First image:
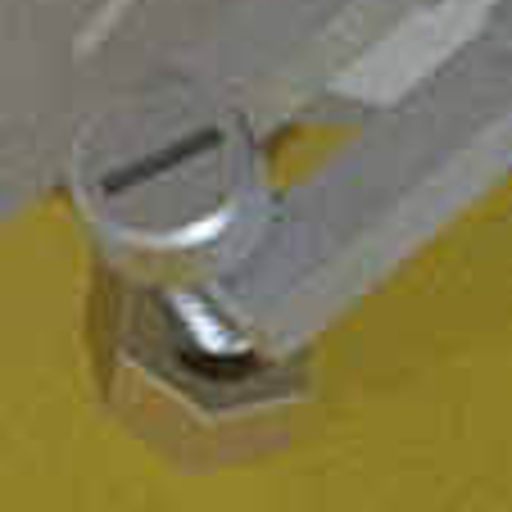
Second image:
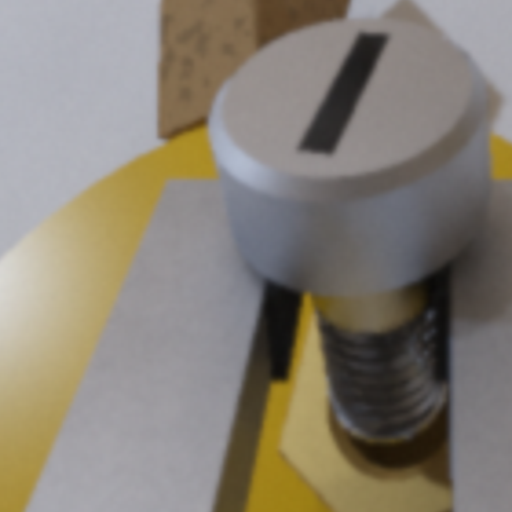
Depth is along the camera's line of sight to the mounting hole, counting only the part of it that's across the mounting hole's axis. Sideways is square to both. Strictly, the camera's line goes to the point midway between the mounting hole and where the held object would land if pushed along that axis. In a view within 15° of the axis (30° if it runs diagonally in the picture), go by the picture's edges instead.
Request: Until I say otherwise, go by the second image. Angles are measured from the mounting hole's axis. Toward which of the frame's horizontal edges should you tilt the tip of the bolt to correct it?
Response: Toward the top edge
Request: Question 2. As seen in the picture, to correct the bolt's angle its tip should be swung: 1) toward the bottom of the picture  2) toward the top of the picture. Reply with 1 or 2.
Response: 2
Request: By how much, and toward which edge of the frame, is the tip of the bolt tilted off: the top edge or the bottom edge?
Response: 22° toward the bottom edge
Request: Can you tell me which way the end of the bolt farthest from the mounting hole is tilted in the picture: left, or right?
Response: Right
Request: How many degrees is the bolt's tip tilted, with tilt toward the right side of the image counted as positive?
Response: -7°
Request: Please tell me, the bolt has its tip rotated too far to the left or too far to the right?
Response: Too far to the left.
